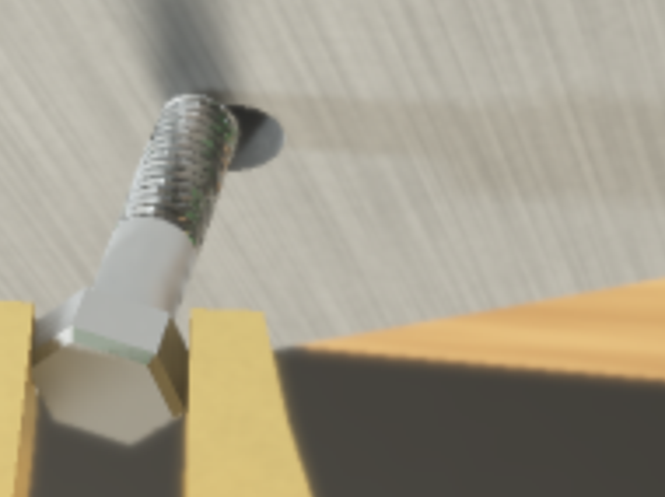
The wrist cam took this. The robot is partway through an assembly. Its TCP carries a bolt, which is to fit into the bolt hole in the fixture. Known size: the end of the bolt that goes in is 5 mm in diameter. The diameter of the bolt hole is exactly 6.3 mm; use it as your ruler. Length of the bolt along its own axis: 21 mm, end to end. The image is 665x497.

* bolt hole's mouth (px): (232, 138)
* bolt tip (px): (199, 124)
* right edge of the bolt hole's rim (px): (284, 139)
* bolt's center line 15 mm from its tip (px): (132, 306)
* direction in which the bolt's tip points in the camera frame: [0.30, -0.66, 0.69]
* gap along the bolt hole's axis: 0.7 mm
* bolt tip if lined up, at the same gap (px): (232, 148)
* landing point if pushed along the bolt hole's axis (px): (200, 114)
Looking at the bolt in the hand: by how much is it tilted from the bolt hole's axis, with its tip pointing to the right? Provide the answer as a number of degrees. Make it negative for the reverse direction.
13
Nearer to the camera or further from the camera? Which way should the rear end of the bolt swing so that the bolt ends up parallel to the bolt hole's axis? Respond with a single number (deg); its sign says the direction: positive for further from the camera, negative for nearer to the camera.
8
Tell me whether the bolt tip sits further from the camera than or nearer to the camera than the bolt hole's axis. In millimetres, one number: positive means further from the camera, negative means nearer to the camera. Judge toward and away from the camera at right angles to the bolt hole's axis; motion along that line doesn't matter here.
-2.2
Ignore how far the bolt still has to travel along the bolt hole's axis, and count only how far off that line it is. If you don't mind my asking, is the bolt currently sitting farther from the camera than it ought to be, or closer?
closer
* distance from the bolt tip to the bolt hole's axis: 2.9 mm
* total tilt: 15°
